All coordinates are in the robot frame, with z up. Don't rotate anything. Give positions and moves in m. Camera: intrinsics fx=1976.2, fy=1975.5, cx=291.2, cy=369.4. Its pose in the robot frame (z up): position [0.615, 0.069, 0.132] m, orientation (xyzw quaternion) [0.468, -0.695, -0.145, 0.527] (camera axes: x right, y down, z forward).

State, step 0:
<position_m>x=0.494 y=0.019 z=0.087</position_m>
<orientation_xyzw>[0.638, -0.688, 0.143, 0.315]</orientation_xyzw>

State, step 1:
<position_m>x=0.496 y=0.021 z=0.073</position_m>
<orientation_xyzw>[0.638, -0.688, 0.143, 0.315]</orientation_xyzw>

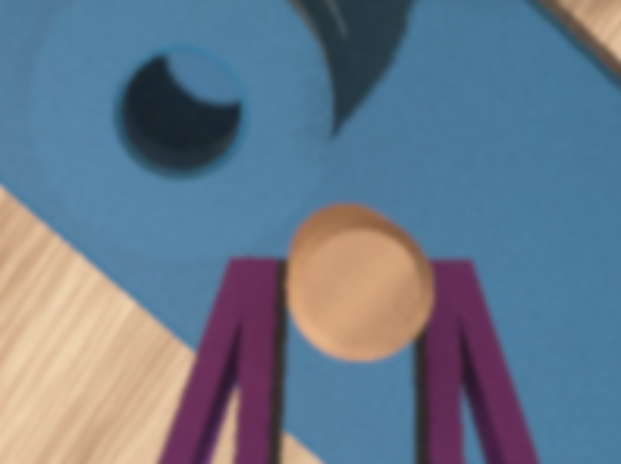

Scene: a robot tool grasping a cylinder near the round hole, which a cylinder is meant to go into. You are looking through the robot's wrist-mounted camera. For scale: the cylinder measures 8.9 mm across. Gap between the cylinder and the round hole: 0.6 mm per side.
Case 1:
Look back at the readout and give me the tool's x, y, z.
x=0.496 y=0.021 z=0.073
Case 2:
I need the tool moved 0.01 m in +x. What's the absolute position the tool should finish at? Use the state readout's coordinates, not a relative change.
x=0.506 y=0.021 z=0.073
